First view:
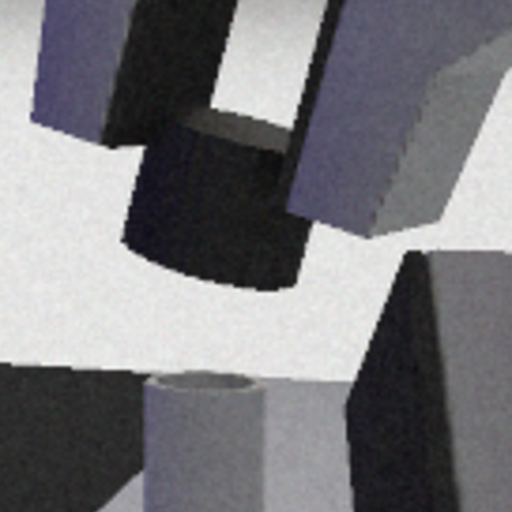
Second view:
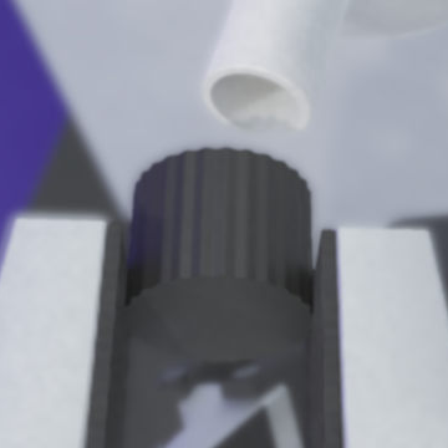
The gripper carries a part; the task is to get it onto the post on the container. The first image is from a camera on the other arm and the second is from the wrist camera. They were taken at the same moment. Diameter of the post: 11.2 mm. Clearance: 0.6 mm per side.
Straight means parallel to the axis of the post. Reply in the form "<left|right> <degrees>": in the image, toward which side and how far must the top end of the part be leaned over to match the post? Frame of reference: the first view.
left 14

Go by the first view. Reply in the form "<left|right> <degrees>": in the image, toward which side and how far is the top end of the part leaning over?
right 14

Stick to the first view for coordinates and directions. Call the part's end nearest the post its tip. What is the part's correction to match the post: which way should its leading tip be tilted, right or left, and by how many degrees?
Right, 14 degrees

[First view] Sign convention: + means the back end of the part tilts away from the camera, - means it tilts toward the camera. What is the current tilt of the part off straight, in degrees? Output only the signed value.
-7

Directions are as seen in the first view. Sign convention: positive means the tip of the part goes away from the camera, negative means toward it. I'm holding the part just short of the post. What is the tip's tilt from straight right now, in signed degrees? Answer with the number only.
7
